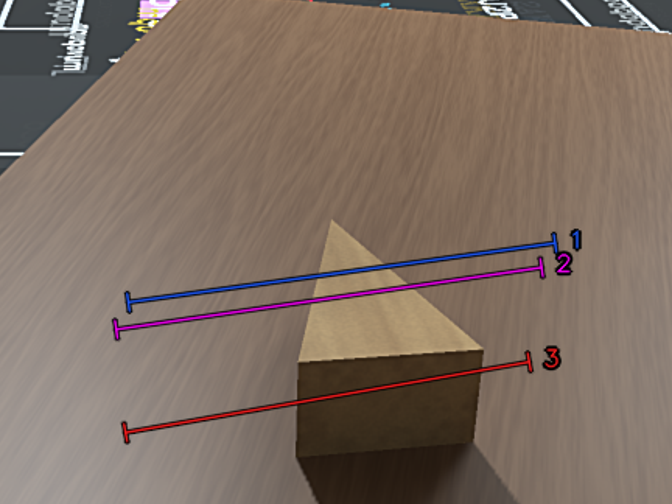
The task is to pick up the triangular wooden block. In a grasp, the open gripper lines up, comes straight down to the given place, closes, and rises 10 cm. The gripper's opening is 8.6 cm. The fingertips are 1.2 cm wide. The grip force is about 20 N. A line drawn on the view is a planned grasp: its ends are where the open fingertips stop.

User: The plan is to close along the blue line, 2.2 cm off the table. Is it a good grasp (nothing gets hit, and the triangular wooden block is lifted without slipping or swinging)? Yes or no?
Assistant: No
